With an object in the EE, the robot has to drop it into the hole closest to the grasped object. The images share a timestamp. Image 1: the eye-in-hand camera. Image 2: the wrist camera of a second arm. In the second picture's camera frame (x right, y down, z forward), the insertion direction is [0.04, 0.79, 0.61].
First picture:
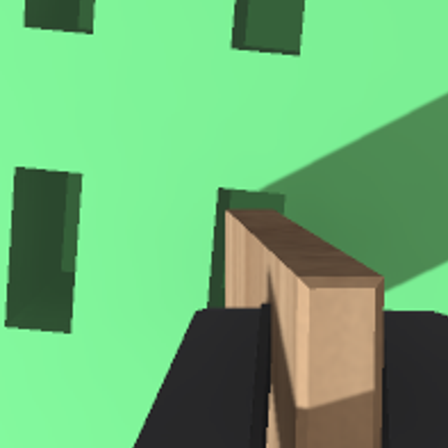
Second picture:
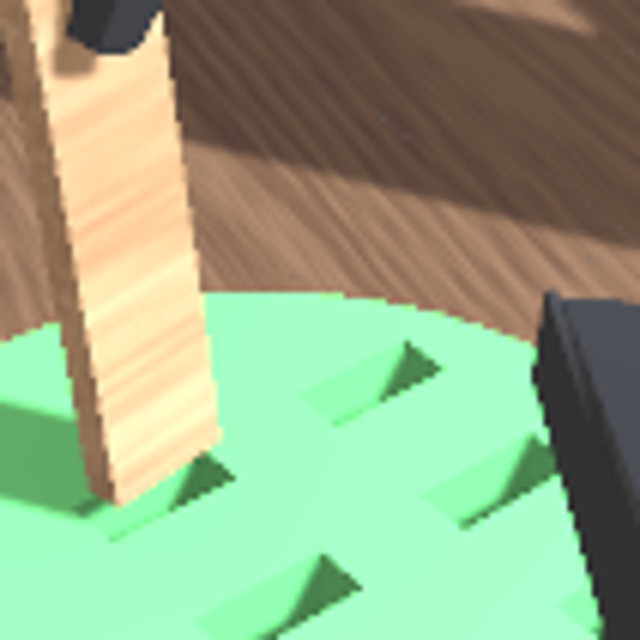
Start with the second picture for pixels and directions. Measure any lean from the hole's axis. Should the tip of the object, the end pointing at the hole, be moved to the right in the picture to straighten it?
No
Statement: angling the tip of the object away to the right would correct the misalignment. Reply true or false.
false
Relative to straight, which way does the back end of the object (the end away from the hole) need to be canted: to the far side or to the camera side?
Camera side
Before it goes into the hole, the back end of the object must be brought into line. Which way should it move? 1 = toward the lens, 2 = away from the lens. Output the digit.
1
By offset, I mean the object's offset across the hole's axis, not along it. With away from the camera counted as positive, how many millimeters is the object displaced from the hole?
1.0 mm
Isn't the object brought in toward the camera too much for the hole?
No
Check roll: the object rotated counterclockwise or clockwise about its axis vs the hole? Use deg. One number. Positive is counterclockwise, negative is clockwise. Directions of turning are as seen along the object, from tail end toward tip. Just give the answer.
5
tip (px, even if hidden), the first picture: (248, 281)
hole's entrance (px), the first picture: (244, 271)
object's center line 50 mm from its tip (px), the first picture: (288, 336)
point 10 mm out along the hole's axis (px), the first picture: (240, 284)
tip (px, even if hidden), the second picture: (155, 469)
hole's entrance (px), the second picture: (155, 492)
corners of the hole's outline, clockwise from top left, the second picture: (72, 507), (198, 444), (237, 478), (111, 543)
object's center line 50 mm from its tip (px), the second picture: (101, 134)
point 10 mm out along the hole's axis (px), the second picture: (155, 433)
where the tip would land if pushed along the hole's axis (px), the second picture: (156, 487)
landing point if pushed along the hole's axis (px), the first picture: (249, 277)
